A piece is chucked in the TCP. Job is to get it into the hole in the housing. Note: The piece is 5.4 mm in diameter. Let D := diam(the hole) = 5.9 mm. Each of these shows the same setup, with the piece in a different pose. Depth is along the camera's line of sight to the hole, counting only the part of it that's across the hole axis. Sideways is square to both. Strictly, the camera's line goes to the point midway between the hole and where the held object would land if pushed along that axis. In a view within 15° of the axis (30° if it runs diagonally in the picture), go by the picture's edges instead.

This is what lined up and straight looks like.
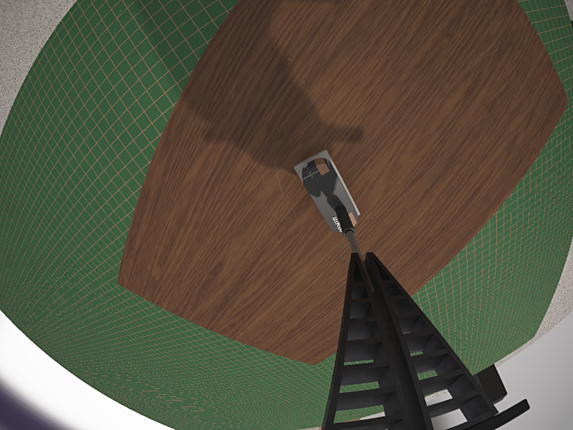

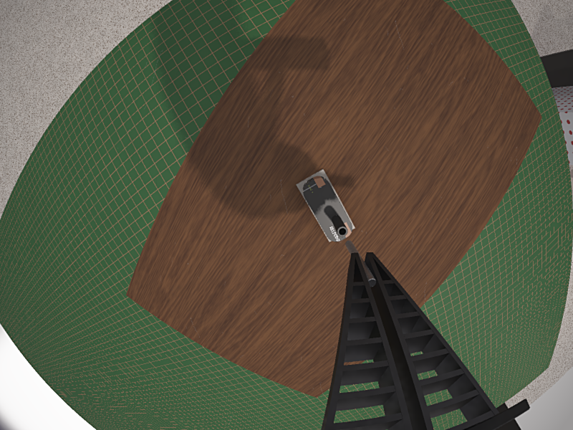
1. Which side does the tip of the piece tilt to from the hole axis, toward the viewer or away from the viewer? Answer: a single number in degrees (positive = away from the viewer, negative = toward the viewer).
-1
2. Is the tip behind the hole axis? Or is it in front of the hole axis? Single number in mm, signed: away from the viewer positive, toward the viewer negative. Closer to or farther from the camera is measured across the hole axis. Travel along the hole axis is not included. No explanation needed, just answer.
-0.1

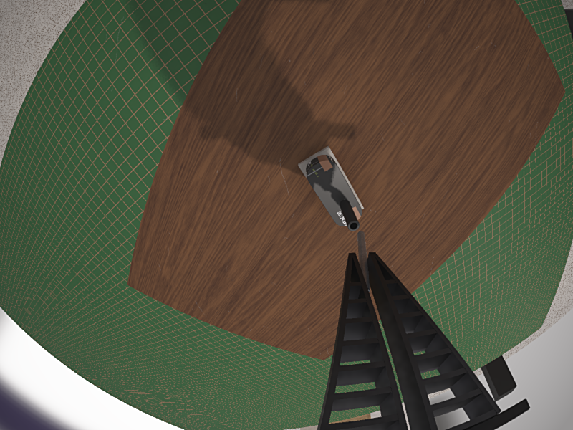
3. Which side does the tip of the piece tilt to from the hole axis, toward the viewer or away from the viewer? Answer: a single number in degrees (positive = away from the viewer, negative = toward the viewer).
5
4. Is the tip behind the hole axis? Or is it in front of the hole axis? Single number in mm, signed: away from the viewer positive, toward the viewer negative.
2.5

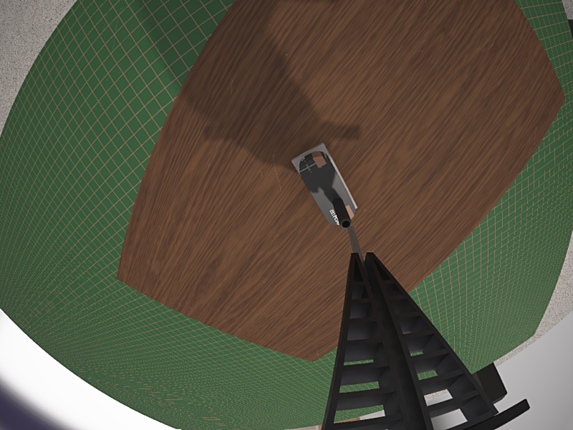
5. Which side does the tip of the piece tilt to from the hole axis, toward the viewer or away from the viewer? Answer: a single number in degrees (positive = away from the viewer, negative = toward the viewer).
-7
